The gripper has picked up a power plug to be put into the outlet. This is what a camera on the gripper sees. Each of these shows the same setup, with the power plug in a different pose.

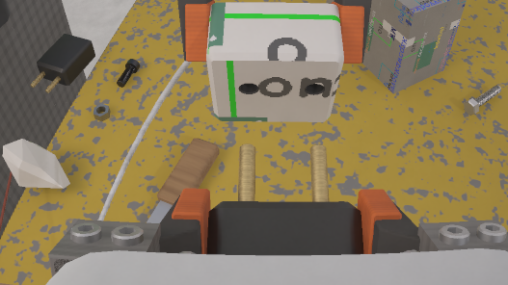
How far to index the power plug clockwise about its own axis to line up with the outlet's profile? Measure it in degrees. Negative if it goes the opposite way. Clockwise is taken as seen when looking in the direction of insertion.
0
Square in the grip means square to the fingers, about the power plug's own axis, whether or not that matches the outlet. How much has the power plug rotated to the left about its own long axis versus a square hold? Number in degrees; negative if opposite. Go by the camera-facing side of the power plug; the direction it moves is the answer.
0
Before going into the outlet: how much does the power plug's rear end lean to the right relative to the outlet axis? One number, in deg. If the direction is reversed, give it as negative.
0
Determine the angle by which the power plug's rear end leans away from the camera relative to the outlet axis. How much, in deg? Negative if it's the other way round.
0
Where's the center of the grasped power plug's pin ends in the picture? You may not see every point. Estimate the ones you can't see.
(282, 146)
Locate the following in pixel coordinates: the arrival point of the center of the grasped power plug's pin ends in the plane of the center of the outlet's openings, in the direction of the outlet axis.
(281, 89)

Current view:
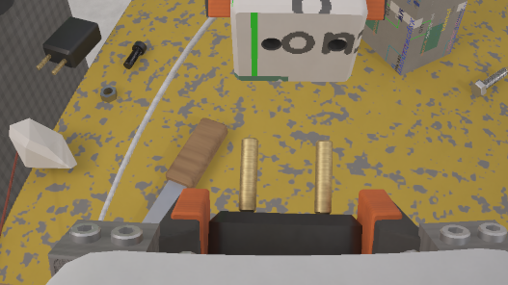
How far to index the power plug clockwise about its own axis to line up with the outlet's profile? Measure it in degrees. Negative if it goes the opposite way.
0
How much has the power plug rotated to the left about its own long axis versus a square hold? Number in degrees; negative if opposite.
0
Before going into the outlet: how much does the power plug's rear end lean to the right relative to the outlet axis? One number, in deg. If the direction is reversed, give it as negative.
-3
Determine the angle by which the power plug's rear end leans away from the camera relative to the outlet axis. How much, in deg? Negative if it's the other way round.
18
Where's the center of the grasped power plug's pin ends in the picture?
(287, 139)
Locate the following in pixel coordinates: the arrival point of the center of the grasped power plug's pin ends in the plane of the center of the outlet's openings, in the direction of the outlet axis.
(285, 44)

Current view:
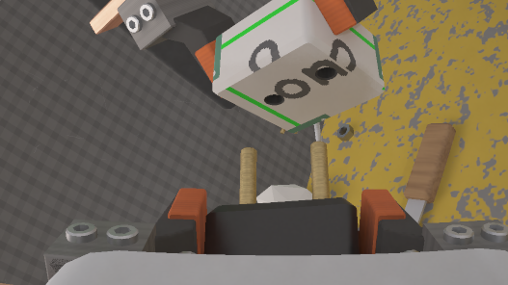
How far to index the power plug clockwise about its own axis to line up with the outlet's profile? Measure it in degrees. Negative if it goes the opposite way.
-33
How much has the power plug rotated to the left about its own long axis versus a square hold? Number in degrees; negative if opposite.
12
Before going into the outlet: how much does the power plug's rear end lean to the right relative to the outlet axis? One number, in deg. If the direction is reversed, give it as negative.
0
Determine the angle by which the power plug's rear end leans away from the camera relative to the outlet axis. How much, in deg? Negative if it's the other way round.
0
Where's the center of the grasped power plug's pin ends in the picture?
(283, 146)
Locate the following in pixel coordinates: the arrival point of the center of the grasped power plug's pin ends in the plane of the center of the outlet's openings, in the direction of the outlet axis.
(282, 97)

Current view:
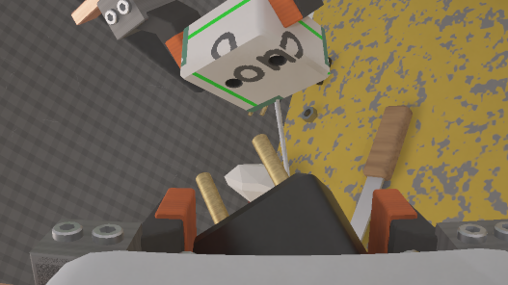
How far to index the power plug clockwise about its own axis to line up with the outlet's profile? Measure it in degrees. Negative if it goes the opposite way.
-18
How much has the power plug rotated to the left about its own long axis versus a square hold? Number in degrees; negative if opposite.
27
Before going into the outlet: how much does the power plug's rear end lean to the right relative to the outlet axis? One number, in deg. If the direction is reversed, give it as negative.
23
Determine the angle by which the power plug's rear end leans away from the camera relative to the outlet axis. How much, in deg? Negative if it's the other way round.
-9
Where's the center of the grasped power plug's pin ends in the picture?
(230, 157)
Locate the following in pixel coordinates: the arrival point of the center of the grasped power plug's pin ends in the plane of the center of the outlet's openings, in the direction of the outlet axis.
(230, 55)

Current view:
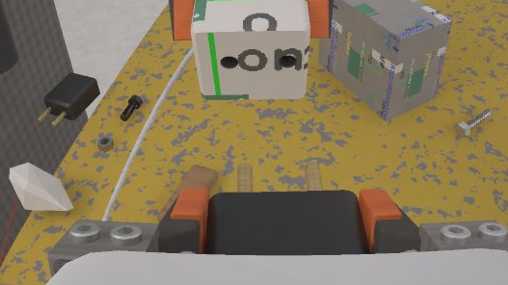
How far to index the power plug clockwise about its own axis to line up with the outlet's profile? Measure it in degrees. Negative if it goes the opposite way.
-1
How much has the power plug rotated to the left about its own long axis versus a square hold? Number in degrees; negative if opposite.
0
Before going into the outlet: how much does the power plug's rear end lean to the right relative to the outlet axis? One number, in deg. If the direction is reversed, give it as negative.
2
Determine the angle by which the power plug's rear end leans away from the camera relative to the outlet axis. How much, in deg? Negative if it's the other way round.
-17
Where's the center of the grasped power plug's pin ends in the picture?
(278, 166)
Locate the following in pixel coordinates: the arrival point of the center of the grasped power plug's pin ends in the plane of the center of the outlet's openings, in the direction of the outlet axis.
(275, 69)

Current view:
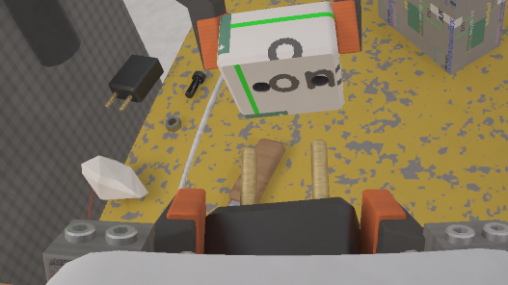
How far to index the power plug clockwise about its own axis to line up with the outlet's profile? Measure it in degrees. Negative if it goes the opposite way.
3
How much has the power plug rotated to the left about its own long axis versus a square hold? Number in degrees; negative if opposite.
16
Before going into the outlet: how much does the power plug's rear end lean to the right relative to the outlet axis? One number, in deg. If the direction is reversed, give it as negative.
0
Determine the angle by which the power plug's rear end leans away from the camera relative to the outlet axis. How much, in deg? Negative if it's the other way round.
1
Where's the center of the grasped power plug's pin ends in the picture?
(283, 146)
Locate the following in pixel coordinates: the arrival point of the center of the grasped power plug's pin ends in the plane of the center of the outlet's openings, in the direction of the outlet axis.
(281, 59)
